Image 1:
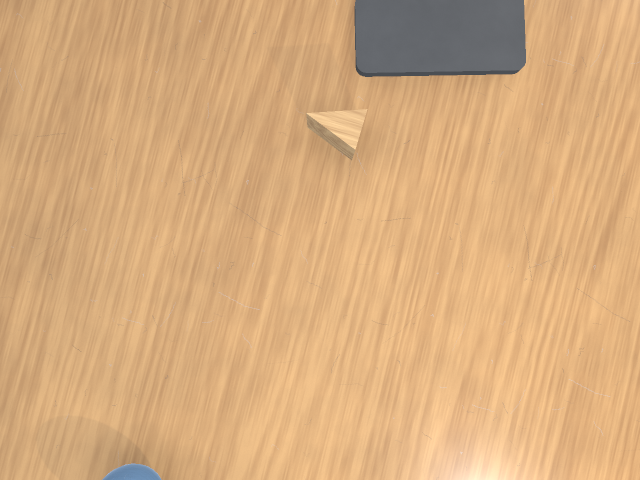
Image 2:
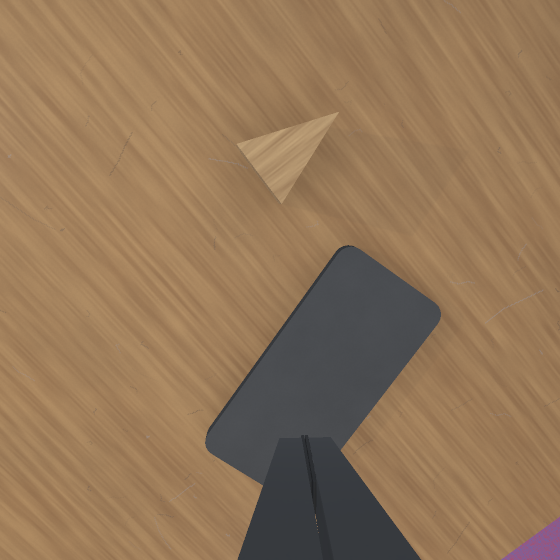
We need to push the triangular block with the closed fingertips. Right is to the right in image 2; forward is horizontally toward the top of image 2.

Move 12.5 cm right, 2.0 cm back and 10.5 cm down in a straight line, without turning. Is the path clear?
Yes
